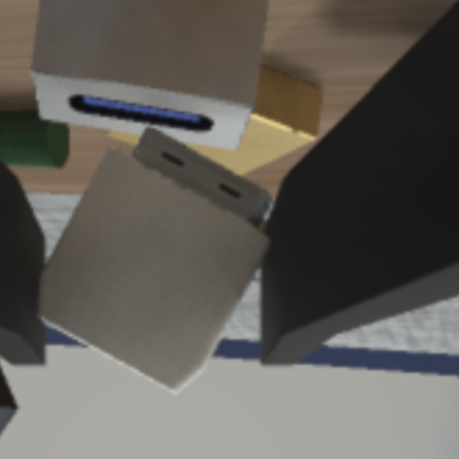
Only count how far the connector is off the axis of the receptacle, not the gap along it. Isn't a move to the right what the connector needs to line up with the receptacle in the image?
No

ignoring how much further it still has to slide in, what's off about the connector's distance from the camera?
it's too close

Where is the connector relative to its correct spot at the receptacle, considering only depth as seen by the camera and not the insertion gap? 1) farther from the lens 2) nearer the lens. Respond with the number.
2

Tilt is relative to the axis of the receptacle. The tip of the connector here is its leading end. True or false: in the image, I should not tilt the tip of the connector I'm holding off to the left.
False

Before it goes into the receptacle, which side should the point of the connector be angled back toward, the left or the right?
It should be angled back toward the left.

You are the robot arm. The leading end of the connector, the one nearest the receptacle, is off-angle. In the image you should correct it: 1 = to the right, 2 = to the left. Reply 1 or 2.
2

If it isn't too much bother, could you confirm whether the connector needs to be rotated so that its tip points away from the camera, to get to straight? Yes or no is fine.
Yes

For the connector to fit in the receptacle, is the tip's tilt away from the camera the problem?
No
